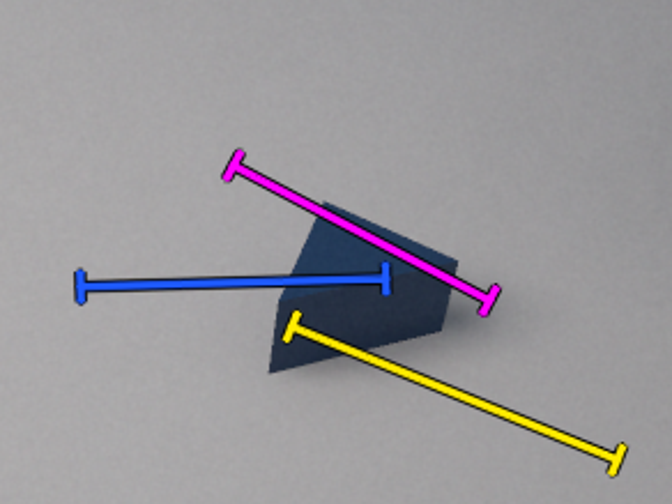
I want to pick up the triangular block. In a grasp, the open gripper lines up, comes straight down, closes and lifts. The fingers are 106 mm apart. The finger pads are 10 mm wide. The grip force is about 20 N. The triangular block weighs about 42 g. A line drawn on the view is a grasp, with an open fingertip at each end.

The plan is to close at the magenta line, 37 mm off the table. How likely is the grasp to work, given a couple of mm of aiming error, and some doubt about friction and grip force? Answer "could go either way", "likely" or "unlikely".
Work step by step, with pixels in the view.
Open fingertips: (233, 165) and (489, 300)
Way in: clear.
Between the pads: nothing. They close 8 mm short of it.
Answer: unlikely
